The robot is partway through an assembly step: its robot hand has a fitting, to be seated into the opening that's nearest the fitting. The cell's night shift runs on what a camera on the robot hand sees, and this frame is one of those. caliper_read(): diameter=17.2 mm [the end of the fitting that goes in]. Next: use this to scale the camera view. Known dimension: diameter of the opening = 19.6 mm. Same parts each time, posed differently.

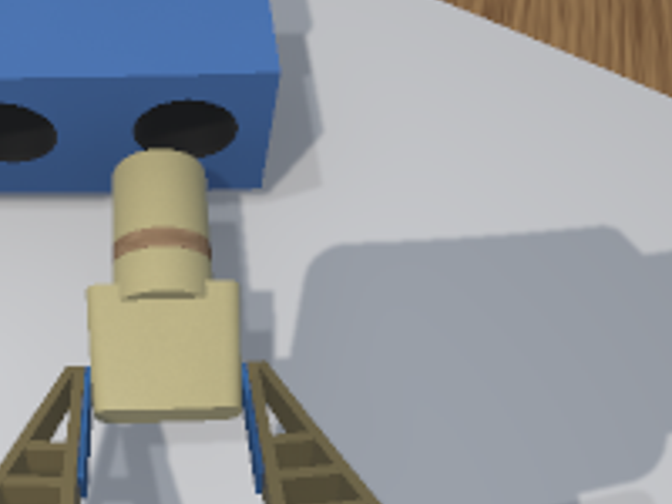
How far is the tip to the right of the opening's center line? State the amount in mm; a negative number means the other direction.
-5
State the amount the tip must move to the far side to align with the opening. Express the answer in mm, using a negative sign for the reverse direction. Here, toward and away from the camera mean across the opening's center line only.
-5
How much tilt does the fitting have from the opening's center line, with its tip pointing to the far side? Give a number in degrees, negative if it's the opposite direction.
0
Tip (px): [159, 173]
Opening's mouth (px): [185, 131]
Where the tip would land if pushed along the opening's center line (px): [158, 146]

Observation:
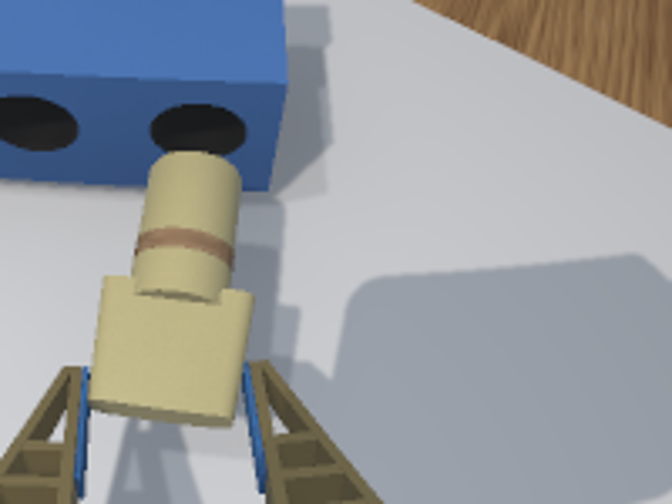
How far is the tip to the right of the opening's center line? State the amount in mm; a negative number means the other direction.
0
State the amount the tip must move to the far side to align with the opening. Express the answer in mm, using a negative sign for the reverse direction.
4
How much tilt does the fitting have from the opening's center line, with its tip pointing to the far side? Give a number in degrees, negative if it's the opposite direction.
0
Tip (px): [196, 175]
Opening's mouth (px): [198, 132]
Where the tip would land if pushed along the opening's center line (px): [198, 121]

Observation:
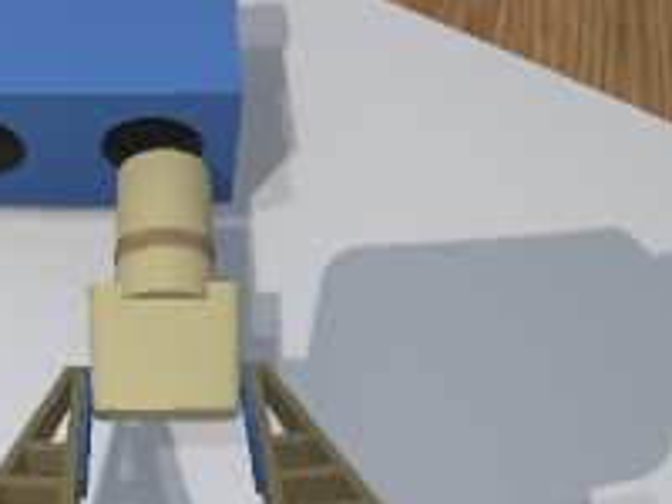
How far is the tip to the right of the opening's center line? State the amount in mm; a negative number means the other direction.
2
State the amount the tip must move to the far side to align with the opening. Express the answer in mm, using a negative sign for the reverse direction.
-2
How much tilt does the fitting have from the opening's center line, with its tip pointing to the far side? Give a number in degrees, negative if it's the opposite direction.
0
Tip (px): [164, 173]
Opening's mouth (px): [152, 147]
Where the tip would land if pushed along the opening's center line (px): [163, 152]

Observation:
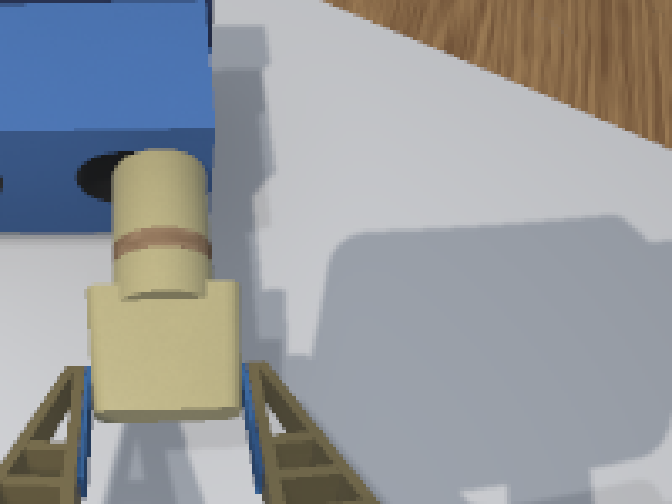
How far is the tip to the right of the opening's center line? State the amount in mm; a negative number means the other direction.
6
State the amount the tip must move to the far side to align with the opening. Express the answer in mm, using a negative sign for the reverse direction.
4
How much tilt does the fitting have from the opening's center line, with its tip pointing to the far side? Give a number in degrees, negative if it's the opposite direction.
0
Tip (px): [159, 172]
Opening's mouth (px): [127, 179]
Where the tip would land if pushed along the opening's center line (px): [159, 169]

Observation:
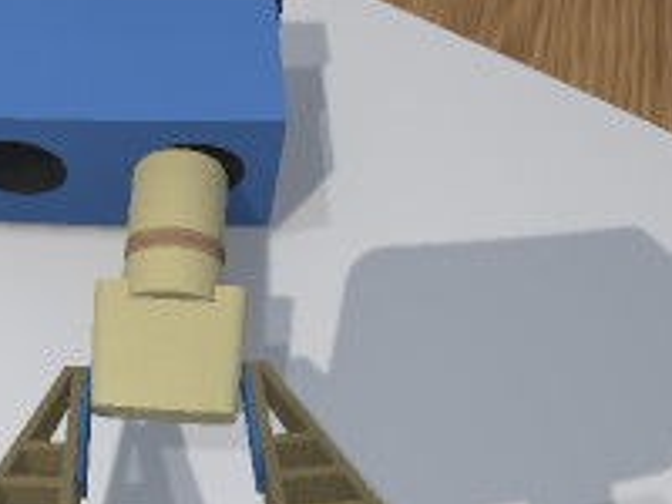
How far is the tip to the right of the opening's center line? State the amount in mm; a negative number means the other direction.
-2
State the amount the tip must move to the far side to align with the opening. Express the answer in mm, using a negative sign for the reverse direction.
2
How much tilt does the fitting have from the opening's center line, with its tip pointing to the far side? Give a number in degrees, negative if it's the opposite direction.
0
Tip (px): [180, 173]
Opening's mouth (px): [193, 172]
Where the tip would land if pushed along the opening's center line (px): [180, 167]
